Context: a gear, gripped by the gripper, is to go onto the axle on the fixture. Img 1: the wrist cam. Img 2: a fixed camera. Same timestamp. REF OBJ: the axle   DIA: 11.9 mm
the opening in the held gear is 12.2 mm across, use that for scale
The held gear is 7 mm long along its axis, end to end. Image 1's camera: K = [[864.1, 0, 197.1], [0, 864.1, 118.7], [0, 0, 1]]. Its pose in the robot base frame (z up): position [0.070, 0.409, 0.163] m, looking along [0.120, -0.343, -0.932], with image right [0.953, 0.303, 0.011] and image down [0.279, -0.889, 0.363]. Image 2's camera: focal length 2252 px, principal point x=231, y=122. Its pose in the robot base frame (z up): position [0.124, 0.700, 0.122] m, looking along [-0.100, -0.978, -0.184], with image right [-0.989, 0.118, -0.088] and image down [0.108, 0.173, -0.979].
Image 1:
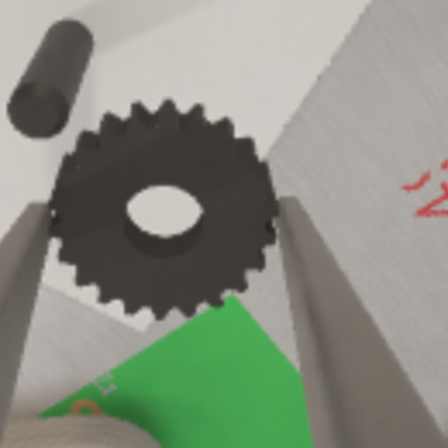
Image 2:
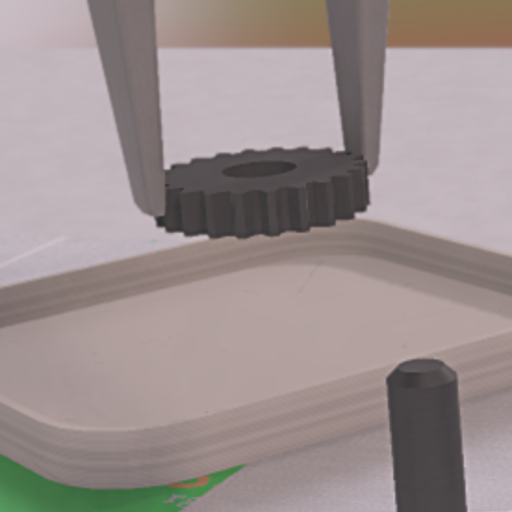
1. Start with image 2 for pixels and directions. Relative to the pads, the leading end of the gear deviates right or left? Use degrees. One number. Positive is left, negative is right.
0
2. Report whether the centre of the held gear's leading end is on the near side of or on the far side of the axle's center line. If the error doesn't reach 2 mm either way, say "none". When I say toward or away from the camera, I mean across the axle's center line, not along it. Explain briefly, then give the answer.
Image 2: leading end at x=262, y=212, axle at x=420, y=365
Image 1: leading end at x=164, y=201, axle at x=36, y=114
Let g be the gap along the axis, d the offset away from image 2's camera, and s the offset to the right in image 2
s ≈ -23.7 mm
In image 2 it looks 26.0 mm out along the axis: 0.96 g + 0.29 d + 0.01 s = 26.0
In image 1 it looks 4.4 mm out along the axis: 0.39 g + 0.92 d = 4.4
Solving: g = 29.7 mm, d = -7.8 mm
Final answer: near side
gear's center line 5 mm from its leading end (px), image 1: x=163, y=216
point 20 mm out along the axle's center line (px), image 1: x=17, y=157
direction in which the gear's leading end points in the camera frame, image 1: [-0.01, -0.36, 0.93]
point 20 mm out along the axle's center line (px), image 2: x=411, y=248
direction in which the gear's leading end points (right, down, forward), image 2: [0.09, 0.98, 0.18]
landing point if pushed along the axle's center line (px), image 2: x=278, y=390
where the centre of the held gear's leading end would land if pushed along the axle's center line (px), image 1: x=168, y=130
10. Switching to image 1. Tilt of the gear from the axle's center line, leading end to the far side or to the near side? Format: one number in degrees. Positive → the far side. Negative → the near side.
0
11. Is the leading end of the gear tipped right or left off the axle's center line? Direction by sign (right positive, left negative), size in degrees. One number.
0
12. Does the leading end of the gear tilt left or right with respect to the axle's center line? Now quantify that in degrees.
0 degrees
